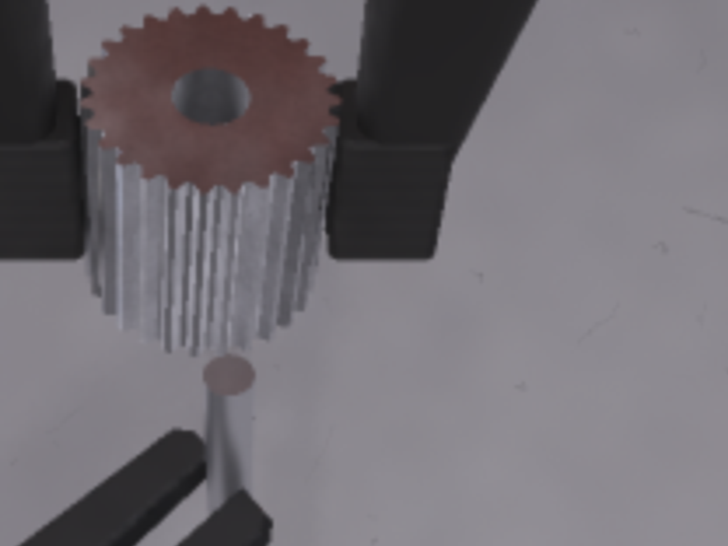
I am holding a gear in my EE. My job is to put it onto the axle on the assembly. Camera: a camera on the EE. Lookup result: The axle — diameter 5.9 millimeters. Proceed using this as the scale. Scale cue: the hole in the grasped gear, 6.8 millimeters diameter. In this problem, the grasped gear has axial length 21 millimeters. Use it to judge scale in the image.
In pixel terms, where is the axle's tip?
[228, 375]
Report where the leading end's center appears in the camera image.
[201, 265]
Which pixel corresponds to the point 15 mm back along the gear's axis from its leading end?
[207, 148]
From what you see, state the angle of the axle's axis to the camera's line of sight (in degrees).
39
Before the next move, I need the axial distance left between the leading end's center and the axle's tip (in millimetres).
22
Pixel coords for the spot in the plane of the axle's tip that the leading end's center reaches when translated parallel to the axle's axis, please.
[205, 407]
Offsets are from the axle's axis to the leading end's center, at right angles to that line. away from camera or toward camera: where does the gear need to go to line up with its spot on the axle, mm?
away from camera, 4 mm
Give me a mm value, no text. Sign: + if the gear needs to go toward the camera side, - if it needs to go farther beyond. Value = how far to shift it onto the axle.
-4
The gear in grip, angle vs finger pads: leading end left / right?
left
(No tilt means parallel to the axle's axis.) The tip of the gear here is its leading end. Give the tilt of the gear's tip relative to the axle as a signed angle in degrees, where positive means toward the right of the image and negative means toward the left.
-4°
